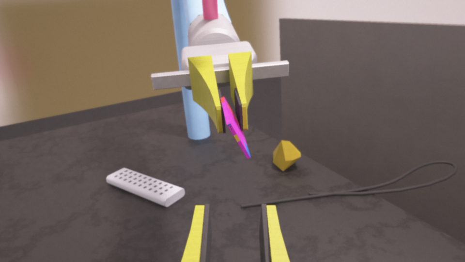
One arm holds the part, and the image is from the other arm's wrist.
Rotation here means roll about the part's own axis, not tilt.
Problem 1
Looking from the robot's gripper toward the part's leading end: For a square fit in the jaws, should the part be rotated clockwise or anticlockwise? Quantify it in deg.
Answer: 22.9° anticlockwise
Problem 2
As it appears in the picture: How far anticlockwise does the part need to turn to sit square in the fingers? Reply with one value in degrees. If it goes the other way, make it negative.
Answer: -22.9
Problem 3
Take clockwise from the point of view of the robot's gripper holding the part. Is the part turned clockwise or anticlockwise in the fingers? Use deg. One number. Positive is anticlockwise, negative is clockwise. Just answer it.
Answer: -22.9
